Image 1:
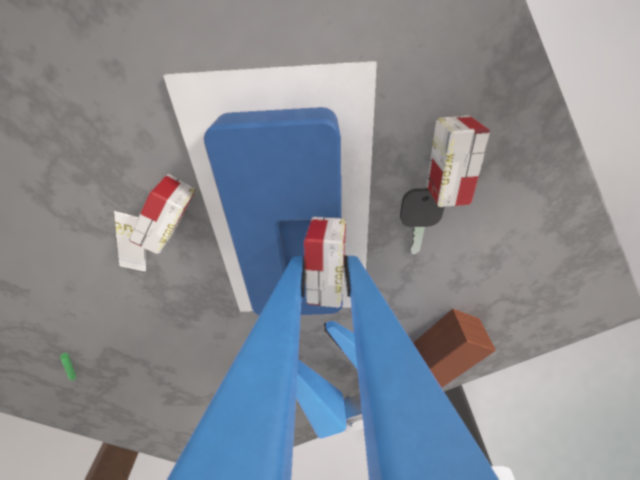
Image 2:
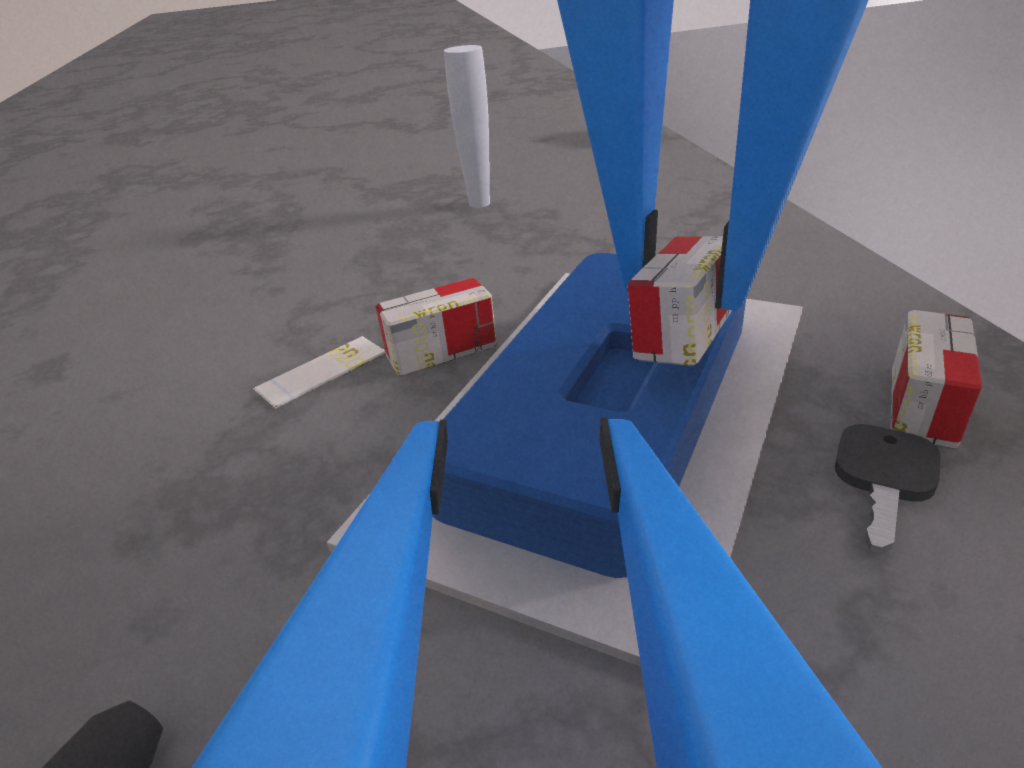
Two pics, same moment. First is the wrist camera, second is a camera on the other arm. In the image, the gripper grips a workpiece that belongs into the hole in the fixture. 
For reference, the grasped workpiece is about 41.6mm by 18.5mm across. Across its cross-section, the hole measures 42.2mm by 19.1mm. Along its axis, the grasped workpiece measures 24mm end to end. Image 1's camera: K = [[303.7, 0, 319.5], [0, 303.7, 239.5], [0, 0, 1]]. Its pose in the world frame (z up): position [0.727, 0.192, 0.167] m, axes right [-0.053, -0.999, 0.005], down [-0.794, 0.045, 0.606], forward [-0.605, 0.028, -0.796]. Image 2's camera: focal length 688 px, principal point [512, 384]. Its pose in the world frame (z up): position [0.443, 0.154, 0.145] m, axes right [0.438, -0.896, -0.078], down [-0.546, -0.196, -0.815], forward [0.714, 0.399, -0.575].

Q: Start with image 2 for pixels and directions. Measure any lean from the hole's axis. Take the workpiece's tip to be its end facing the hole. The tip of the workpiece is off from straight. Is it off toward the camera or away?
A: toward
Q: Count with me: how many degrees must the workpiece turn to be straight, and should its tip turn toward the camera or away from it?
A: 7 degrees, away from the camera.
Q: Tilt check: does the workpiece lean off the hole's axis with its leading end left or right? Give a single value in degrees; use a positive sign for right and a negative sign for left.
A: 6
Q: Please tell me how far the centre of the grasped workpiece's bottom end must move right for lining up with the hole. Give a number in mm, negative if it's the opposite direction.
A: -19.8
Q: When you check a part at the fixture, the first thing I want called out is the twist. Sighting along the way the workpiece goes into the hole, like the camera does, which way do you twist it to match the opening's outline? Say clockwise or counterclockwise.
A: counterclockwise
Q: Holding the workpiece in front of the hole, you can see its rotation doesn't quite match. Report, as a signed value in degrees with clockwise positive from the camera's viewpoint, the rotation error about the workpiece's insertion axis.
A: +2 degrees
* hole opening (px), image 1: [298, 251]
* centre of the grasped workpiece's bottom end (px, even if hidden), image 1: [328, 250]
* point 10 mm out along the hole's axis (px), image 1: [297, 262]
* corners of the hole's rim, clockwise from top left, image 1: [277, 223], [311, 221], [316, 276], [286, 277]
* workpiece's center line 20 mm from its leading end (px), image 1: [324, 272]
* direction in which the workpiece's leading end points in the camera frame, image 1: [0.13, -0.53, 0.84]
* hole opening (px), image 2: [617, 363]
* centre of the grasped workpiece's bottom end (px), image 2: [685, 334]
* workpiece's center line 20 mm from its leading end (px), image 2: [683, 269]
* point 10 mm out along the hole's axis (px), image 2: [617, 335]
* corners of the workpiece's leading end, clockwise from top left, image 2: [678, 307], [730, 310], [694, 366], [635, 360]
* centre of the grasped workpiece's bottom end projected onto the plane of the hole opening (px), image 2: [683, 360]
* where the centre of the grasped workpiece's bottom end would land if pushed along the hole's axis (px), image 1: [328, 239]
